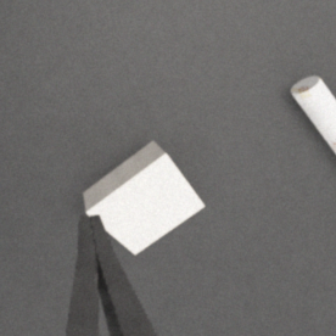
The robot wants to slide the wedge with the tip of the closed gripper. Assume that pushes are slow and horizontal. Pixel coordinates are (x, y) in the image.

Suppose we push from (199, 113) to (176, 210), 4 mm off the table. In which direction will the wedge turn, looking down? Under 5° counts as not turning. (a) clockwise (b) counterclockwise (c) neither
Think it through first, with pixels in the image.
In the image, it goes mostly down.
The center of mass is at (139, 196). Projected to the push's height, it's at (137, 192).
The push's line passes right of the center of mass.
Pushing down, right of the center of mass, turns it clockwise.
Answer: a
